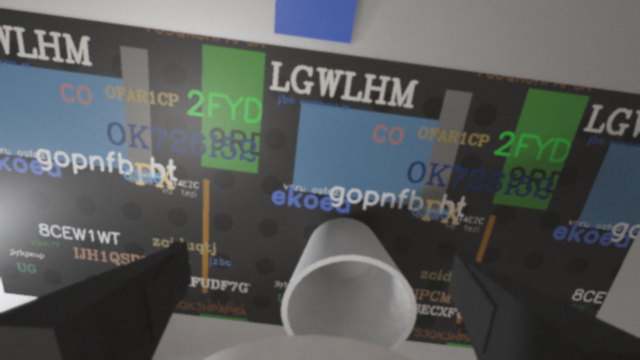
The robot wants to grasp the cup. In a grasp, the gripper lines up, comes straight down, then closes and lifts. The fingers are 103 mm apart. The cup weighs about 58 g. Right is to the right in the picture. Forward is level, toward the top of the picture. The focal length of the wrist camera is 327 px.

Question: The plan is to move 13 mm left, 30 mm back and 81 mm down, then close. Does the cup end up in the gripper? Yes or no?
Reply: No

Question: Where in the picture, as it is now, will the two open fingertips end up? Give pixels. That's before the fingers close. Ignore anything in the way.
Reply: (225, 232) and (380, 238)

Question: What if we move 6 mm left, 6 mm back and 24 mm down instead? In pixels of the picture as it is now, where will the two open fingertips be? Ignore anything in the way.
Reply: (199, 245) and (418, 253)

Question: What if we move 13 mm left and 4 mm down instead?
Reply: (162, 256) and (415, 266)

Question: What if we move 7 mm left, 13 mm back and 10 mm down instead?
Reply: (188, 275) and (423, 284)

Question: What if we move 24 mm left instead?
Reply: (130, 261) and (389, 271)

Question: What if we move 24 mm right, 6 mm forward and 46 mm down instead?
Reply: (269, 202) and (467, 210)

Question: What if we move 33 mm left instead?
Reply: (108, 261) and (367, 271)

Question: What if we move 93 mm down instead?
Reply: (245, 184) and (400, 189)

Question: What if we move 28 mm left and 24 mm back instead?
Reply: (130, 310) and (375, 320)
